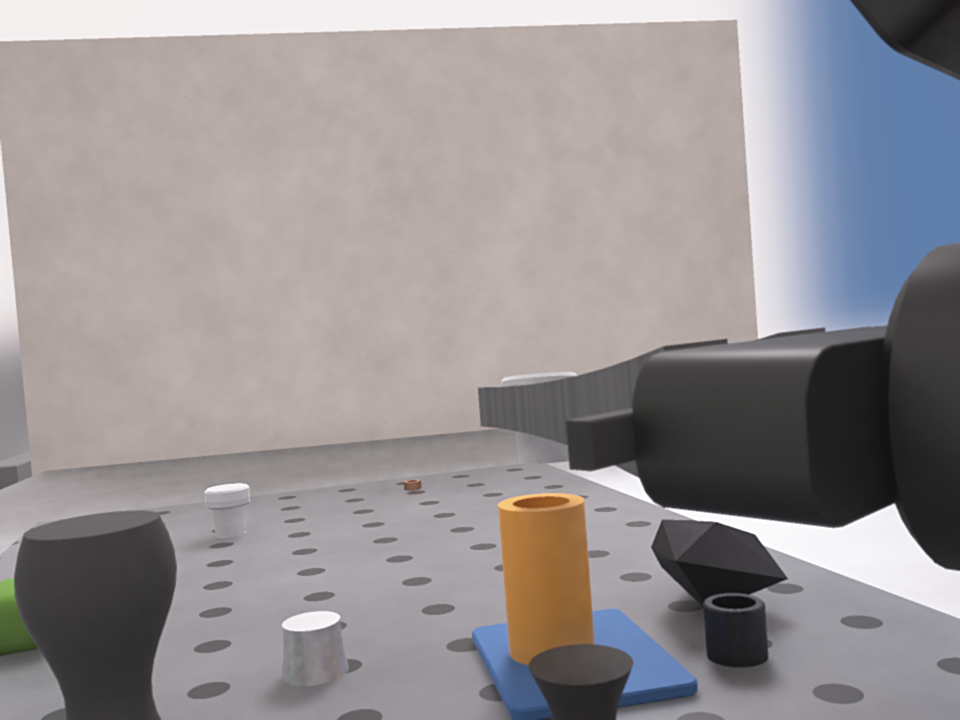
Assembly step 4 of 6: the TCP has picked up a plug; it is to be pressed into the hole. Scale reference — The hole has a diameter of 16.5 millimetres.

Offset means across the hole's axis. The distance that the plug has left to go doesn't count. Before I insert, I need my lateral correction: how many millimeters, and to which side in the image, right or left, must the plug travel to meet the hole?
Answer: 2.2 mm, left

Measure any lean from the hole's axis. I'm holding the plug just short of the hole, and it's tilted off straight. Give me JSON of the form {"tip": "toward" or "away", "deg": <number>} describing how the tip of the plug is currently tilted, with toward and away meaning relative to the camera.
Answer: {"tip": "toward", "deg": 7}

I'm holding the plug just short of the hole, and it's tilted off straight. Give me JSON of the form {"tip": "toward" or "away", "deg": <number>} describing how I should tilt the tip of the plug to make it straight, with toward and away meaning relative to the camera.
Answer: {"tip": "away", "deg": 7}

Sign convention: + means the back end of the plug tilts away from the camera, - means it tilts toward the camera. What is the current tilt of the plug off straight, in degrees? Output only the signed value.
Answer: +7
